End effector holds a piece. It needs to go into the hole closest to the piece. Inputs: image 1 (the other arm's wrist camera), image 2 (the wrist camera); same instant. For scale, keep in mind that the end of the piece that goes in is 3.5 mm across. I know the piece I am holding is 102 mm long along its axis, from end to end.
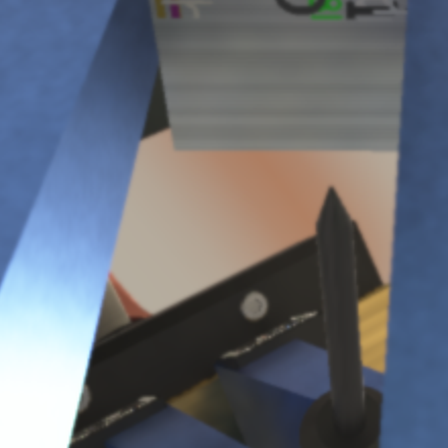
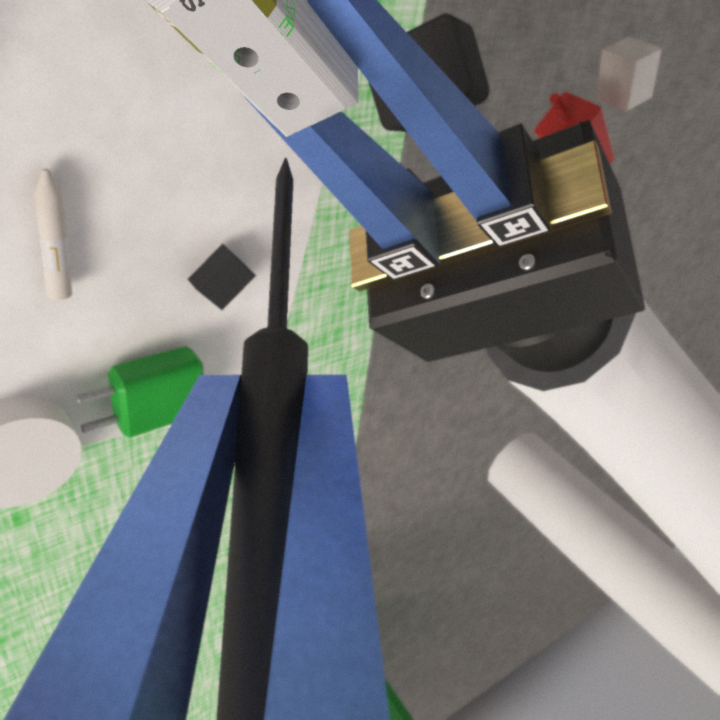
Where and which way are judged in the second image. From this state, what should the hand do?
It's lined up and straight, so push it straight in.
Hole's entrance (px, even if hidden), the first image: (323, 76)
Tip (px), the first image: (331, 188)
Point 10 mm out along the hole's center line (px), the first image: (328, 154)
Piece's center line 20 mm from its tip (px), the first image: (341, 318)
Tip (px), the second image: (285, 158)
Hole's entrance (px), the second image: (288, 101)
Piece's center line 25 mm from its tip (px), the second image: (280, 268)
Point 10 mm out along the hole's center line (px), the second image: (286, 139)
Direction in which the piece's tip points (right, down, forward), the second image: [0.00, -0.92, 0.39]
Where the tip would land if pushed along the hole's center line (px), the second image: (288, 101)
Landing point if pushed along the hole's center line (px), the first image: (323, 76)
